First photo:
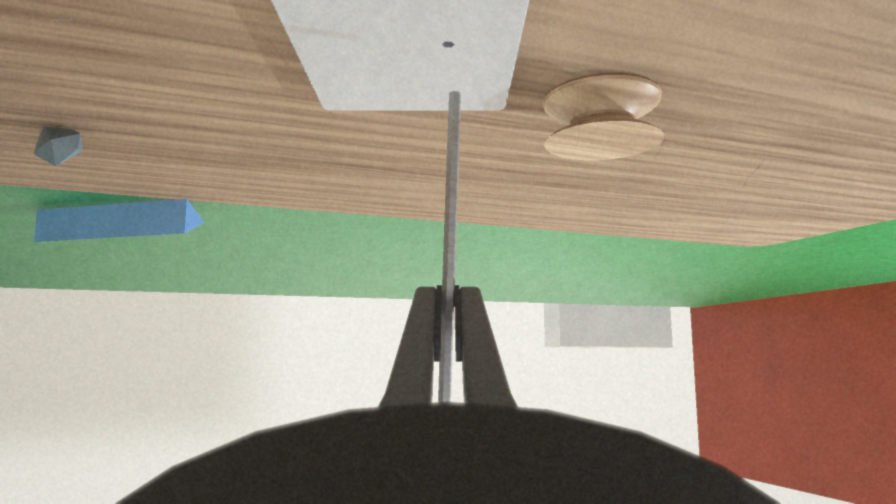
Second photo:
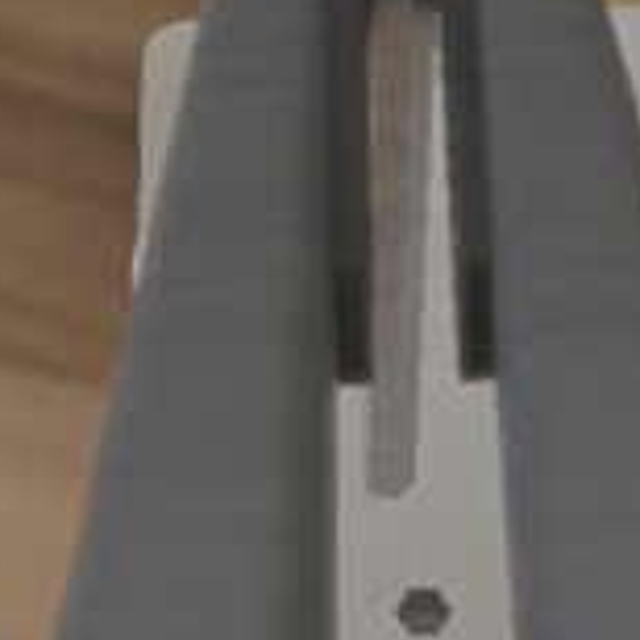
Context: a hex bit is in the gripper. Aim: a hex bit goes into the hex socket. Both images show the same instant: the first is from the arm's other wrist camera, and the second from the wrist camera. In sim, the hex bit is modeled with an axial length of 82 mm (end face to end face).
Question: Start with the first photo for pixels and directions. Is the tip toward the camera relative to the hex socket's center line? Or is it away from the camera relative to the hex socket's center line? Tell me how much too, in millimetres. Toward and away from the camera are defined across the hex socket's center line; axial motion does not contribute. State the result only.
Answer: Away, 3.6 mm
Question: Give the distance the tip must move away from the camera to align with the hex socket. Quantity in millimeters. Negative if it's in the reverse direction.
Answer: -3.6
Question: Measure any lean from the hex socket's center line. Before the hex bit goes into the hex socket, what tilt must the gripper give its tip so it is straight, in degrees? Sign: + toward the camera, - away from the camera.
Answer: +2°
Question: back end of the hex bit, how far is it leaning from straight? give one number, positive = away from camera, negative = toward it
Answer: -2°
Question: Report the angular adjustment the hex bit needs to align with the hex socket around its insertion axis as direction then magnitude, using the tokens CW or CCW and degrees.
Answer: CCW 17
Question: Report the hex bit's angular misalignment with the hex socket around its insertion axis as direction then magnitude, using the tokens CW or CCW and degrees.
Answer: CW 17
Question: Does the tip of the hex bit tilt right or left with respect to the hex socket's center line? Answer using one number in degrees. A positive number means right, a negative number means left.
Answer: 2
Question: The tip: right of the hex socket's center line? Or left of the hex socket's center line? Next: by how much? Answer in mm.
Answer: Right, 1.7 mm
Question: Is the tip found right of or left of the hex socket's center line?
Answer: Right
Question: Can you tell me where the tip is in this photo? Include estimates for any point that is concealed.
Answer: (455, 92)
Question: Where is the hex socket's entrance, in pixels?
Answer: (448, 44)
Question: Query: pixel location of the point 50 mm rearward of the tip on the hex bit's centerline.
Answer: (448, 290)
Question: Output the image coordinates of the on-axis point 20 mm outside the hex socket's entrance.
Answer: (448, 121)
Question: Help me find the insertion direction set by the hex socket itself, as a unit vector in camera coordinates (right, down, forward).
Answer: [0.00, -0.99, 0.17]
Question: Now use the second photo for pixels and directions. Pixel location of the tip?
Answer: (388, 477)
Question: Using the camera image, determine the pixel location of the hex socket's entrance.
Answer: (423, 611)
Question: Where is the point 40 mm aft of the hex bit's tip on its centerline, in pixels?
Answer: (397, 126)
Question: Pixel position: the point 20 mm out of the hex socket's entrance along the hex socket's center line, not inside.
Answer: (418, 468)
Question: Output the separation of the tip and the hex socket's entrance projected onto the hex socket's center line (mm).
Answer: 11.2 mm
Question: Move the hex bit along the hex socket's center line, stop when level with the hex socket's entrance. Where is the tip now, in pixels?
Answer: (392, 555)
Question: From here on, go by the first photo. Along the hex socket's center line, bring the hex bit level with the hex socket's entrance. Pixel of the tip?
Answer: (454, 51)
